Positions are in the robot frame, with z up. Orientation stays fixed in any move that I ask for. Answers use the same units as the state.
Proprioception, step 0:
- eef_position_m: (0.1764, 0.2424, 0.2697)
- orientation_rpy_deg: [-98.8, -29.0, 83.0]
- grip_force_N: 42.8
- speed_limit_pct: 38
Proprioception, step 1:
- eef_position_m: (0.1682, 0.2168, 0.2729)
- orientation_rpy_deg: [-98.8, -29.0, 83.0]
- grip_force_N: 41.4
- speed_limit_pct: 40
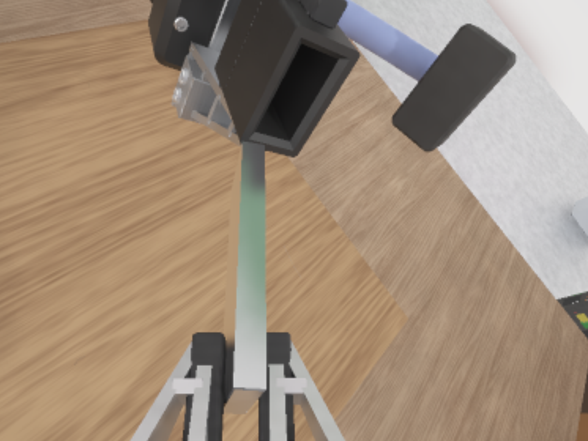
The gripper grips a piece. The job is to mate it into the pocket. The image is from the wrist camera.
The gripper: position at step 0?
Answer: (0.1764, 0.2424, 0.2697)

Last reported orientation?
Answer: [-98.8, -29.0, 83.0]

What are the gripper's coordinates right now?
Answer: (0.1682, 0.2168, 0.2729)
